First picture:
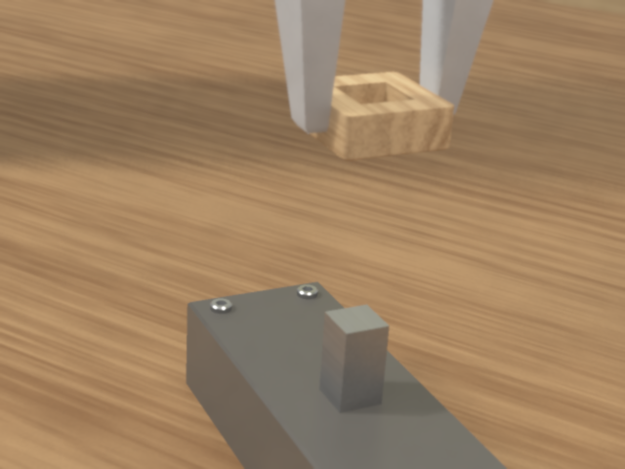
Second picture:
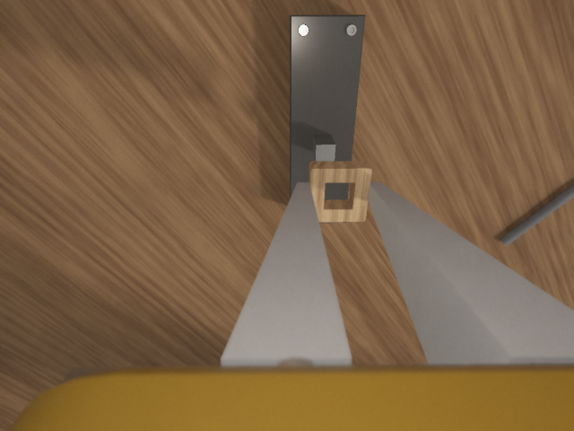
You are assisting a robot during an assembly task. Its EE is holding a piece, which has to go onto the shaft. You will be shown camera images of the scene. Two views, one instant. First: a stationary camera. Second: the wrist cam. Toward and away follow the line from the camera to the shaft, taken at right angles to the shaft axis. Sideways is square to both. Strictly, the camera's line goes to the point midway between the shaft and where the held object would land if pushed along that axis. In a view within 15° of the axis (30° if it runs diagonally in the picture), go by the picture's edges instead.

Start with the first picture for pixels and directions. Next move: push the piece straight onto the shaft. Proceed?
Yes. It's lined up and straight, so slide it straight on.
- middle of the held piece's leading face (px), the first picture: (370, 135)
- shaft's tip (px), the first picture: (356, 318)
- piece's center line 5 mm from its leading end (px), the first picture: (372, 106)
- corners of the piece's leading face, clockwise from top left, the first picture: (292, 121), (393, 112), (451, 149), (344, 161)
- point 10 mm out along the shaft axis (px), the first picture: (361, 268)
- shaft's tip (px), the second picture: (325, 154)
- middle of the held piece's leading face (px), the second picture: (336, 187)
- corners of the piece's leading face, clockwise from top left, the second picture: (309, 160), (367, 160), (361, 211), (307, 212)
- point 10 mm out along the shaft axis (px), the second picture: (327, 161)
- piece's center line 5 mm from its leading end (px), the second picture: (338, 193)
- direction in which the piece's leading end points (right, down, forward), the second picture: [-0.01, -0.48, 0.88]
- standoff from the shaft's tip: 35 mm
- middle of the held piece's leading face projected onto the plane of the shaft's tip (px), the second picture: (325, 155)
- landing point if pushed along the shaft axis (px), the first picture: (354, 317)
